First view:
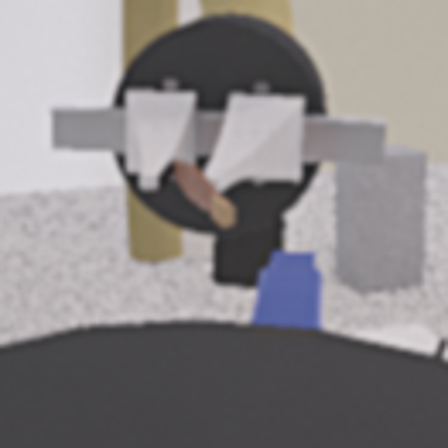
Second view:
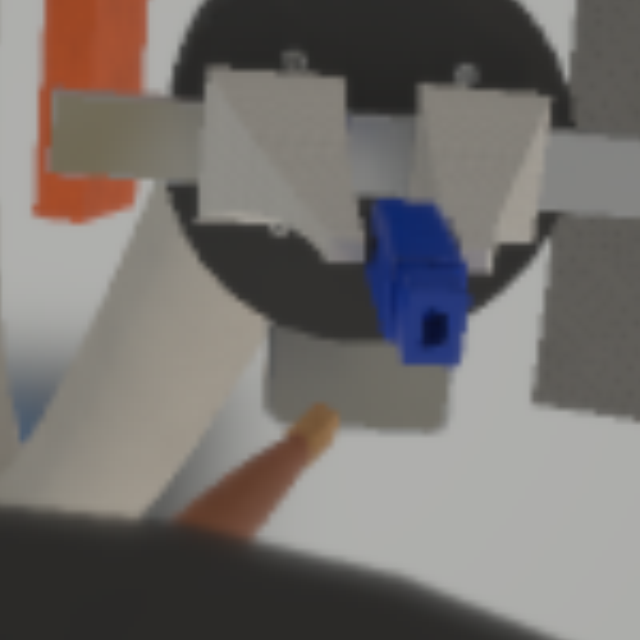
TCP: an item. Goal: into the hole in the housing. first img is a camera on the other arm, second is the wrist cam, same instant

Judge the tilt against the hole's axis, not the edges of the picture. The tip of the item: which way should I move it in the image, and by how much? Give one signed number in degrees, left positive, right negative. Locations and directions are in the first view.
18°
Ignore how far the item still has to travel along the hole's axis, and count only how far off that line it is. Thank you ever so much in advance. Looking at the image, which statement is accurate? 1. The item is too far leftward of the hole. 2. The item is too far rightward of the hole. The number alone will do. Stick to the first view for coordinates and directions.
1
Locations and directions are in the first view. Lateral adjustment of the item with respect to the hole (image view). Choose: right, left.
Right
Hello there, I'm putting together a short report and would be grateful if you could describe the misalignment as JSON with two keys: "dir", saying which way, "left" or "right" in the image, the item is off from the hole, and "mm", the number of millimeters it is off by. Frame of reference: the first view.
{"dir": "left", "mm": 16}
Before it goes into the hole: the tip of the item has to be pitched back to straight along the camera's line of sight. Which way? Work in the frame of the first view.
Away from the lens
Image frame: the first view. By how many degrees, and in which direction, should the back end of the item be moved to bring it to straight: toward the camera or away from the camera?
12°, toward the camera
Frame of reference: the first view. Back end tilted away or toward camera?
away
